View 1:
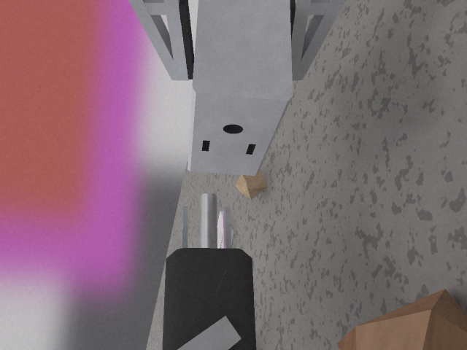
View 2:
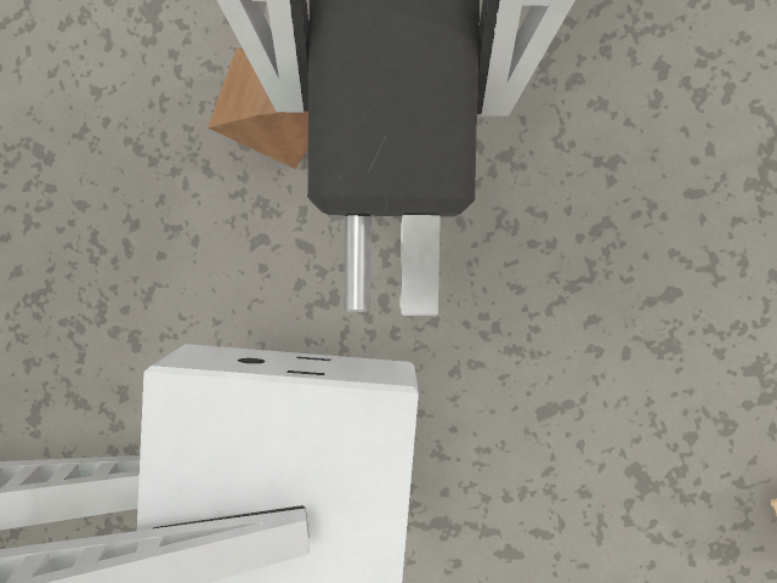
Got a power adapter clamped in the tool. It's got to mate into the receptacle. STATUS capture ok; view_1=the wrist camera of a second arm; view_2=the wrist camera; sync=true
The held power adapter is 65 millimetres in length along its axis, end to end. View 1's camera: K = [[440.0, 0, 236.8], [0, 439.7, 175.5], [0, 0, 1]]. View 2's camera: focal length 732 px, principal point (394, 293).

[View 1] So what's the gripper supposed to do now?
Swing the power adapter's back end 3 deg left and 4 deg away from the camera, pivoting on its tip. Move the power adapter 5.8 mm right and 18.8 mm towards the camera. Then push it straight in.
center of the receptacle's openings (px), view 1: (230, 139)
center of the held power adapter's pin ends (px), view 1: (207, 202)
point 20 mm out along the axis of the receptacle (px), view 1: (228, 209)
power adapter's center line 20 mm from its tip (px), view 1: (207, 269)
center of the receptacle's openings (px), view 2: (282, 363)
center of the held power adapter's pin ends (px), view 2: (389, 311)
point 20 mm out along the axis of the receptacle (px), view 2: (289, 257)
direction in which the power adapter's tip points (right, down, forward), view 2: [-0.02, 1.00, 0.07]
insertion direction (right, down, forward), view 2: [-0.08, 0.99, 0.11]
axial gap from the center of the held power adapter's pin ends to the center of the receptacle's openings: 11.9 mm
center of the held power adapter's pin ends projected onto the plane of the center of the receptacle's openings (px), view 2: (384, 376)
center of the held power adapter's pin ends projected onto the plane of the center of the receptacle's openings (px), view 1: (209, 166)
